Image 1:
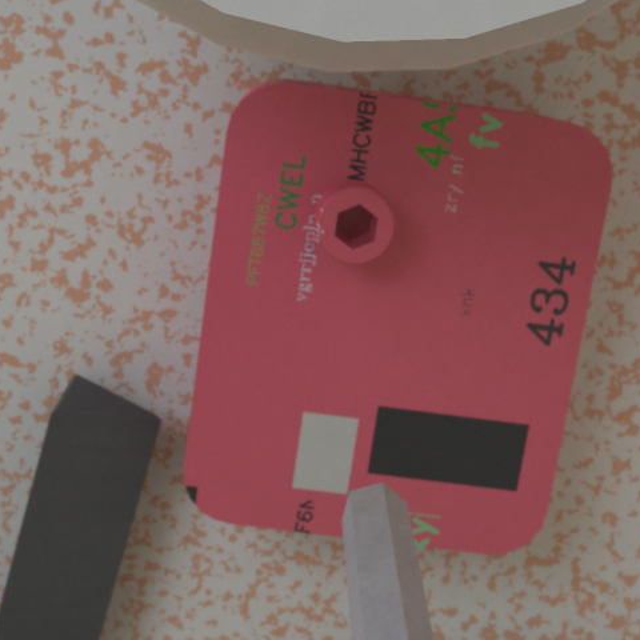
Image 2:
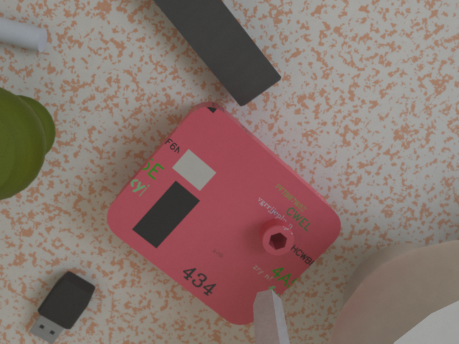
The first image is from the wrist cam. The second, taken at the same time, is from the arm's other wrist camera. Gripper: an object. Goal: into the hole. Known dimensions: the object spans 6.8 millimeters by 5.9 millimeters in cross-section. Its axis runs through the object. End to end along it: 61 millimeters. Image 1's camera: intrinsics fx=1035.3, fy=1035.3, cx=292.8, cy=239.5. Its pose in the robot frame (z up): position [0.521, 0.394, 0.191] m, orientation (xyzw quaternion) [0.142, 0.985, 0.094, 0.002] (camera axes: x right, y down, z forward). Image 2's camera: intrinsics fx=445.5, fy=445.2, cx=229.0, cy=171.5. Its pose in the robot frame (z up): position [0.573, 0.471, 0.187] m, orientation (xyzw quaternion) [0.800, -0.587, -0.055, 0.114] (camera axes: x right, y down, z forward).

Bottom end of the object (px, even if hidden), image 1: (373, 509)
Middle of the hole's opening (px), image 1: (356, 227)
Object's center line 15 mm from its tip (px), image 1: (386, 601)
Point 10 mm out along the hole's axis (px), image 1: (361, 238)
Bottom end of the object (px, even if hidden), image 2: (267, 301)
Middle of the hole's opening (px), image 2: (277, 241)
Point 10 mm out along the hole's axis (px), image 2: (282, 252)
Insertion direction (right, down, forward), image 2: [-0.05, -0.25, 0.97]
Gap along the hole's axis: 64 mm
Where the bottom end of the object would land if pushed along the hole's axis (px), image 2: (245, 210)
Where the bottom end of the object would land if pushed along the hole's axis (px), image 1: (334, 333)

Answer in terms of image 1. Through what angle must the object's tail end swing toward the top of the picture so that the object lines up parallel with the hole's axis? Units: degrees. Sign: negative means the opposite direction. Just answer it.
5.8

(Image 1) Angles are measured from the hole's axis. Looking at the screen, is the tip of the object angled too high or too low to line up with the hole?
Too high

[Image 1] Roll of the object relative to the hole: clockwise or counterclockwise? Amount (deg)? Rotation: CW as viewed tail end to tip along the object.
Clockwise, 4.8°

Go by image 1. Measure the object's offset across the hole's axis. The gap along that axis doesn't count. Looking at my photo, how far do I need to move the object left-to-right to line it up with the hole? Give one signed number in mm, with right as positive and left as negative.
+3 mm

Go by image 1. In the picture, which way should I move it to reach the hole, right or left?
right

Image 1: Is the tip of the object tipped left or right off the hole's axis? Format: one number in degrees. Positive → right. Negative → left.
1.3

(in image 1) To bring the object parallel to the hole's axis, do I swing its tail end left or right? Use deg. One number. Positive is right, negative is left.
1.3

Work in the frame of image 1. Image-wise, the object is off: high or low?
Low

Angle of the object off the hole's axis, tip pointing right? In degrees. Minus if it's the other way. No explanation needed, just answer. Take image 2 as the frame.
2.6

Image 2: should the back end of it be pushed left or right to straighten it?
right
